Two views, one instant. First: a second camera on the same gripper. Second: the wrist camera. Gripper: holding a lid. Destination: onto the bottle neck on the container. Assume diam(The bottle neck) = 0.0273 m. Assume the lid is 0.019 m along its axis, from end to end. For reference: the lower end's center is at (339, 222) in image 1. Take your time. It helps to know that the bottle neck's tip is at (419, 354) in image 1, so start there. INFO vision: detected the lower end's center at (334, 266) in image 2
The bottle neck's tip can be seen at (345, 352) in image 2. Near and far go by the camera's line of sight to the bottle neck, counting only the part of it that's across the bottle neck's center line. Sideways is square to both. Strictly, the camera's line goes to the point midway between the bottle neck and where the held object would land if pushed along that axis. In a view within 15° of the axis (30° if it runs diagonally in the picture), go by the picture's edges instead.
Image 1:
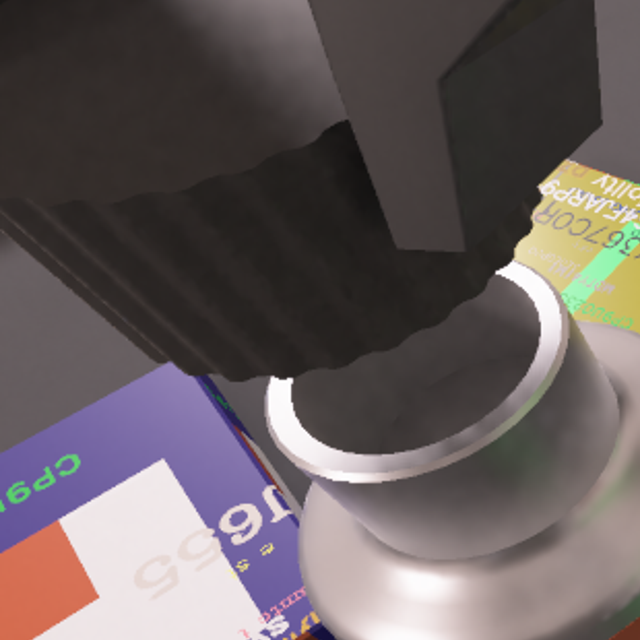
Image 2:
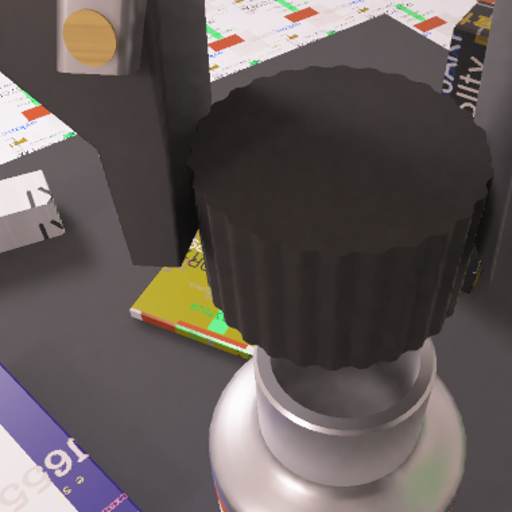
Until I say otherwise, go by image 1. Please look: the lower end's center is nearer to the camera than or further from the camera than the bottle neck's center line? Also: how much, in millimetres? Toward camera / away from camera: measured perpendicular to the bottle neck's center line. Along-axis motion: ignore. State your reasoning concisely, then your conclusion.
Image 1: lower end at (339, 222), bottle neck at (419, 354)
Image 2: lower end at (334, 266), bottle neck at (345, 352)
Let g be the gap along the axis, d the offset away from image 1's camera, and s the offset to the right in image 1
s ≈ 1.5 mm
In image 1 it looks 13.2 mm out along the axis: 0.72 g + 0.7 d - 0.01 s = 13.2
In image 2 it looks -2.4 mm across the axis (right is positive): -0.78 d + 0.63 s = -2.4
Solving: g = 14.2 mm, d = 4.3 mm
Answer: 4.3 mm further
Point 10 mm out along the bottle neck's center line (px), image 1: (366, 288)
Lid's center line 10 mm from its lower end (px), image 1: (273, 136)
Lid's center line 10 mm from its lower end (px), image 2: (337, 210)
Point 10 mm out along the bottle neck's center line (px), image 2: (348, 309)
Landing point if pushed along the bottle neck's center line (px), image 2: (330, 330)
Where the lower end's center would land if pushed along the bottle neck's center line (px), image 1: (414, 320)
